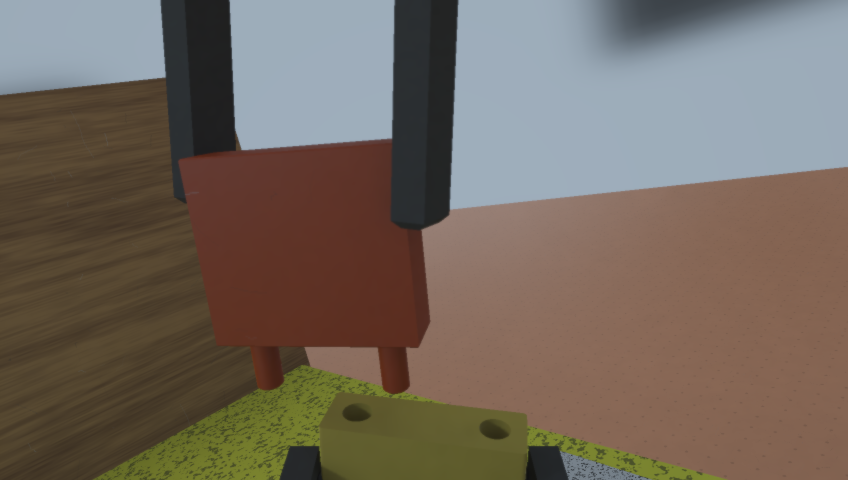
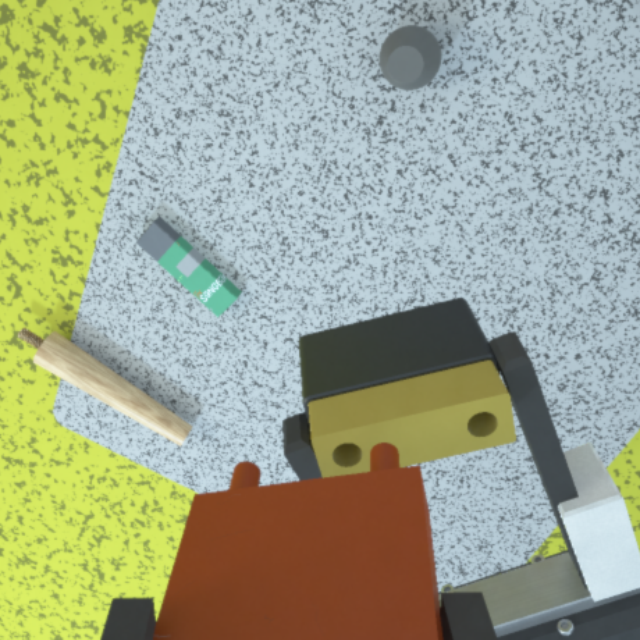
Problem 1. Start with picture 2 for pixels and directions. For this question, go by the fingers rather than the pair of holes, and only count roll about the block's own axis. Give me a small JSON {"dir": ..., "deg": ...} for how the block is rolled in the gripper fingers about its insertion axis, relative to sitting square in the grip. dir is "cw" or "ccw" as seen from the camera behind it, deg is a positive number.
{"dir": "ccw", "deg": 13}
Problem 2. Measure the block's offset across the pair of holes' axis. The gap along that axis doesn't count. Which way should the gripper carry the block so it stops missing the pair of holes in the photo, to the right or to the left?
It should carry it to the right.
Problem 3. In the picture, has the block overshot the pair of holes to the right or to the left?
It has overshot to the left.
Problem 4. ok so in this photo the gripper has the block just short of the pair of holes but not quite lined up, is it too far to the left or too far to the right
too far to the left
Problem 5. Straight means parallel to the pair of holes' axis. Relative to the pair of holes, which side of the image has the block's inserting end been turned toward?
Right
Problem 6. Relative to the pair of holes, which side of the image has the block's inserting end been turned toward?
Right
